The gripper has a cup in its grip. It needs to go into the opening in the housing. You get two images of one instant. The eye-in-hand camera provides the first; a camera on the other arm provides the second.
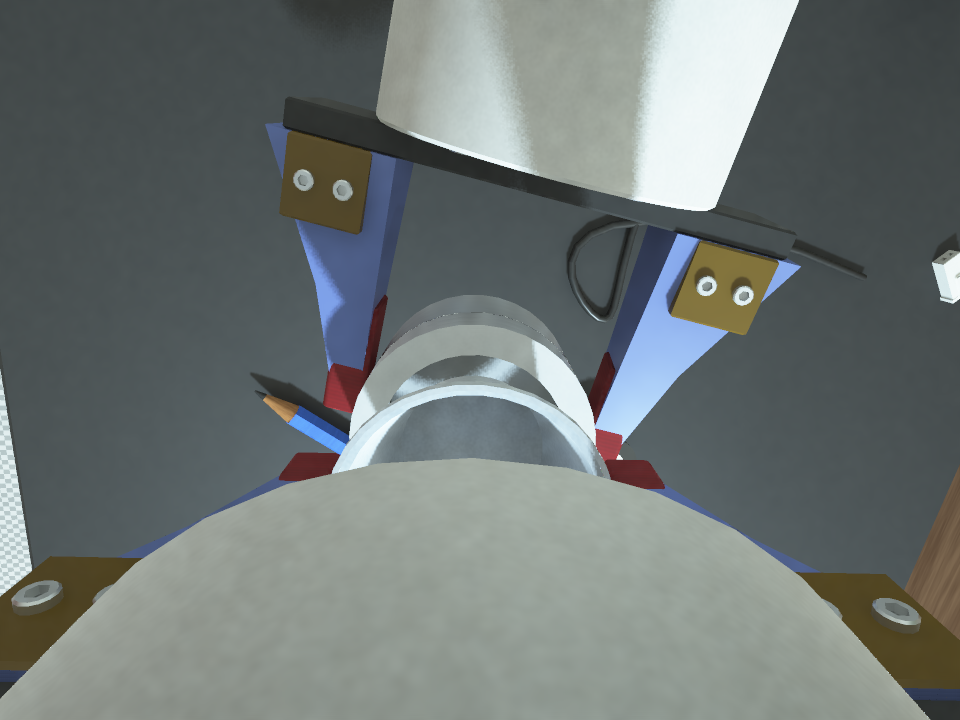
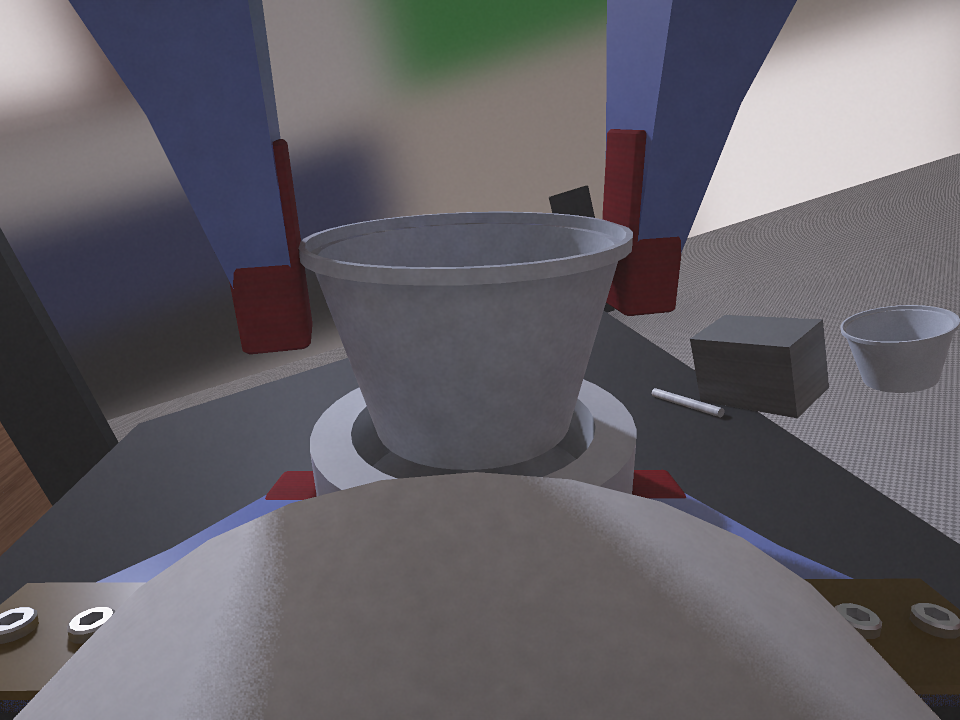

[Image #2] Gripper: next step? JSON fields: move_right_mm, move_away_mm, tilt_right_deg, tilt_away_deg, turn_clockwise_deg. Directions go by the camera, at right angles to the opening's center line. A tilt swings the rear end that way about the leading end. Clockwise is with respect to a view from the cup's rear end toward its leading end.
{"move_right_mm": 0.0, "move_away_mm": -0.2, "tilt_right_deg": 0, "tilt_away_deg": 0, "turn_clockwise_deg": 0}
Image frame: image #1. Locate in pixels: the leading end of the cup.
(472, 446)
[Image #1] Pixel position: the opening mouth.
(472, 445)
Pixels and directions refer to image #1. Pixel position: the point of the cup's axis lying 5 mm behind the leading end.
(472, 455)
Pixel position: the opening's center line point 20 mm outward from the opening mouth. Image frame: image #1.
(471, 486)
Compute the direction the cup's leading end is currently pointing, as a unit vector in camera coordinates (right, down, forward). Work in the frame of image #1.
[-0.01, -0.27, 0.96]
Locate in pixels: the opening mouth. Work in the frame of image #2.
(473, 420)
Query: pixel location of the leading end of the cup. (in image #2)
(473, 418)
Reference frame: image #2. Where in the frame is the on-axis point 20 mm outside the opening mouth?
(469, 312)
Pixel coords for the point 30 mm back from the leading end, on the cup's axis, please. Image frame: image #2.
(466, 250)
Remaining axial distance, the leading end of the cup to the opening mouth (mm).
0.2 mm
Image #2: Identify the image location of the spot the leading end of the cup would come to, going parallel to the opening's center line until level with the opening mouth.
(473, 419)
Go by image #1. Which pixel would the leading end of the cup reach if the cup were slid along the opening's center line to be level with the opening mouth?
(472, 446)
